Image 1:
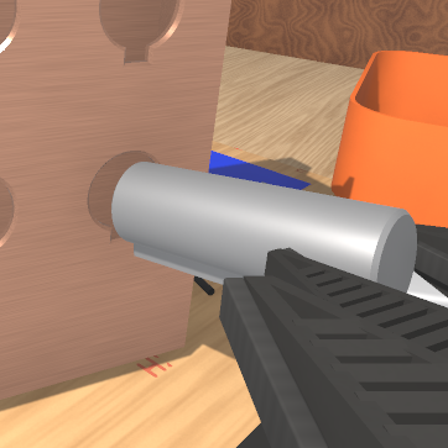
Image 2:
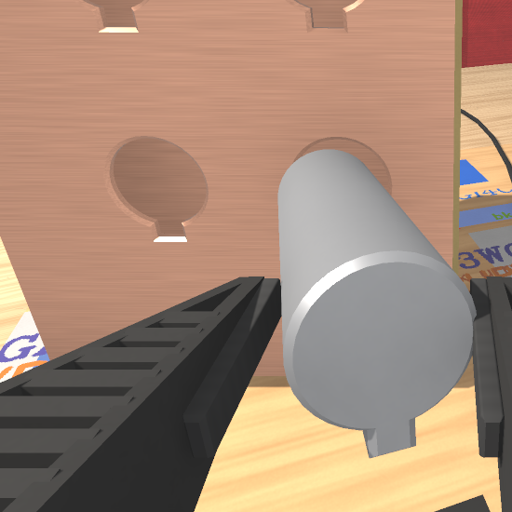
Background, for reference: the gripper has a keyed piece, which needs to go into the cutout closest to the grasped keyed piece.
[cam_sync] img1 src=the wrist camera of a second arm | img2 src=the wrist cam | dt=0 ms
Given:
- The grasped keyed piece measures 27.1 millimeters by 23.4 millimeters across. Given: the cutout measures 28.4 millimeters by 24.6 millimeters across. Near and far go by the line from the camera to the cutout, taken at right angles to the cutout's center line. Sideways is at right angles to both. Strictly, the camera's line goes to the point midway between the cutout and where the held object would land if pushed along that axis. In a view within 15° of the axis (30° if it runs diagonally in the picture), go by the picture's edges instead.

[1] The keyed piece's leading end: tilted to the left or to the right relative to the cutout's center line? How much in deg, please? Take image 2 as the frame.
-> Left, 12°
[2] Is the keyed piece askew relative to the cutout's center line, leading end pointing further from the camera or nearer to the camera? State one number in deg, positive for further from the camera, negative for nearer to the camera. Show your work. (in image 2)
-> Leading end at x=328, y=195
50 mm back along its center line: x=361, y=279
If it were straight, that would be at x=257, y=337
The difference has a component of 77.5 px nearer to the camera
At about 5.28 px/mm, that's 77.5 / 5.28 = 14.7 mm
Its back end leans asin(14.7 / 50) = 17° that way, so its leading end points further from the camera
Final answer: +17
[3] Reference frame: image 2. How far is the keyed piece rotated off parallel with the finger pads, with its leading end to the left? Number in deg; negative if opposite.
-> +18
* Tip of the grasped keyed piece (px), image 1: x=136, y=201
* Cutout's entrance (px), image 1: x=127, y=192
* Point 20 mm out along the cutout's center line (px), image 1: x=164, y=221
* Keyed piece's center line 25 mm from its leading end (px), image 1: x=211, y=219
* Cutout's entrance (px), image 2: x=340, y=185
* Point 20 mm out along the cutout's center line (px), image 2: x=323, y=222
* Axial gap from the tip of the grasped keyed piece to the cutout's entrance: 7.9 mm
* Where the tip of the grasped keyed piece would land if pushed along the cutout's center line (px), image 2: x=334, y=182
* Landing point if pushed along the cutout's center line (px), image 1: x=123, y=190
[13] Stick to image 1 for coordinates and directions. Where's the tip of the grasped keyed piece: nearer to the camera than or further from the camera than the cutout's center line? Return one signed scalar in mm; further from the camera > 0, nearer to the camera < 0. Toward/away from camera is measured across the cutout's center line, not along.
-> -1.7
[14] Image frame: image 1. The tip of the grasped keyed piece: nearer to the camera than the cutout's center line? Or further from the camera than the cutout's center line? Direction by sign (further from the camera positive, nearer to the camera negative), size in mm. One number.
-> -1.7
